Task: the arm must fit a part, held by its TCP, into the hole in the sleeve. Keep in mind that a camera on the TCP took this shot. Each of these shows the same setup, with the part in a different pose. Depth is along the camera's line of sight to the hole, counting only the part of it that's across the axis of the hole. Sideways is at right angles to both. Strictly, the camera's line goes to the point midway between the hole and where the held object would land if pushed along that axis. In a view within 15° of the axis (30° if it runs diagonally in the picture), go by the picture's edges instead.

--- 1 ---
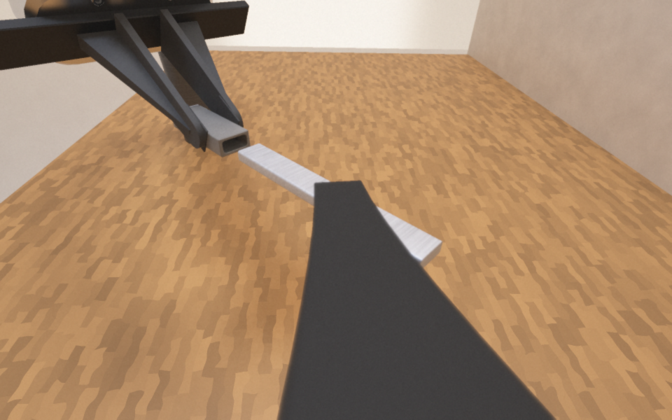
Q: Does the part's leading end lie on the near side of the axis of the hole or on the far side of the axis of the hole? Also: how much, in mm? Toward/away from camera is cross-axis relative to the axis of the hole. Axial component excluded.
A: 0.0 mm
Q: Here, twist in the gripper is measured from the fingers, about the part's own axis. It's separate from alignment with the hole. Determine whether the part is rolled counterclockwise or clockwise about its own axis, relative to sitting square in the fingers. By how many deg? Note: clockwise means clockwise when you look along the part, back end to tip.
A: 0°
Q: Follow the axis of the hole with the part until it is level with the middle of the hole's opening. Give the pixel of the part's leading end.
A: [235, 143]

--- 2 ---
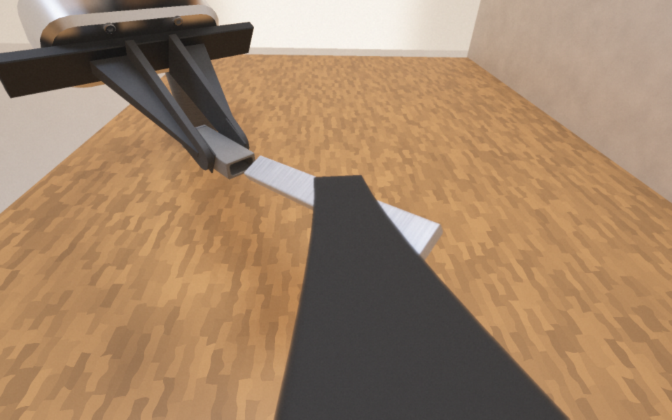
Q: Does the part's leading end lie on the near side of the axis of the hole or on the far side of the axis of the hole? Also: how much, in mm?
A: Near side, 1.8 mm
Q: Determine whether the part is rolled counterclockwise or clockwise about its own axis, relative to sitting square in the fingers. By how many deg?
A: Counterclockwise, 27°
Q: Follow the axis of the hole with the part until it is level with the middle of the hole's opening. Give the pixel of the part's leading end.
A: [242, 159]

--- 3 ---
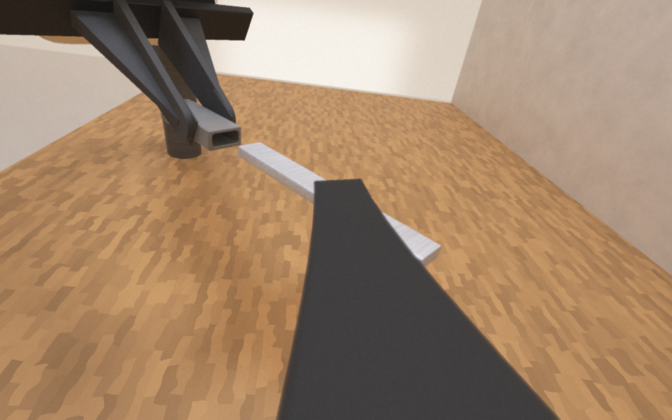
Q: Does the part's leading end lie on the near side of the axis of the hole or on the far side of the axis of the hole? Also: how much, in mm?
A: Far side, 7.3 mm
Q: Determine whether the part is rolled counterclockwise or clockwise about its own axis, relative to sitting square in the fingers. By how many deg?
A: Clockwise, 10°
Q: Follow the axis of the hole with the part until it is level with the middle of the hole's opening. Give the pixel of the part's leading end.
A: [239, 143]

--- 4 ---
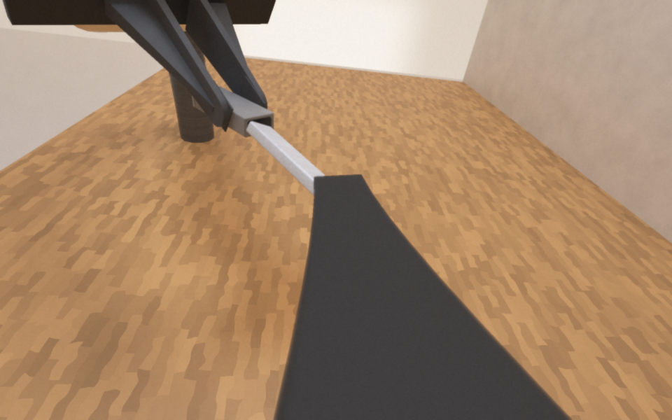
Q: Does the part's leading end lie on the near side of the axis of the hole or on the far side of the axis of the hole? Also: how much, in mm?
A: Near side, 2.6 mm
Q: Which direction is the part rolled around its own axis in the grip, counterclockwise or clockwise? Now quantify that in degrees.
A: Clockwise, 30°
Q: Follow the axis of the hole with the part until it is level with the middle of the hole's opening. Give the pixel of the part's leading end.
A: [254, 126]

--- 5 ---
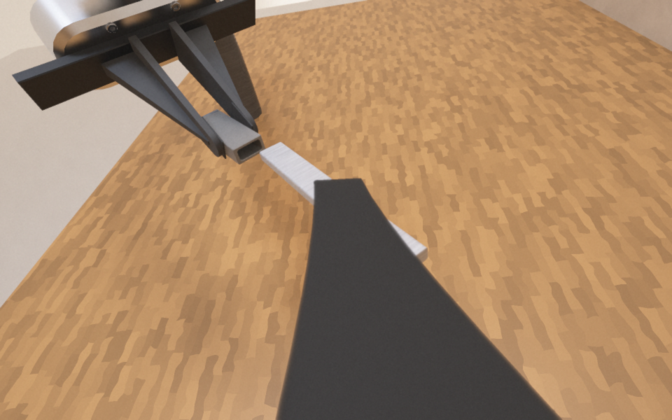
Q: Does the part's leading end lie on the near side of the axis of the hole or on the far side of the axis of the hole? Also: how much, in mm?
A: Far side, 2.4 mm
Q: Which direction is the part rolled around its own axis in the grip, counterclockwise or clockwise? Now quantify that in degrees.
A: Counterclockwise, 12°
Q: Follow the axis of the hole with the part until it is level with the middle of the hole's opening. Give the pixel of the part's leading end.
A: [259, 143]
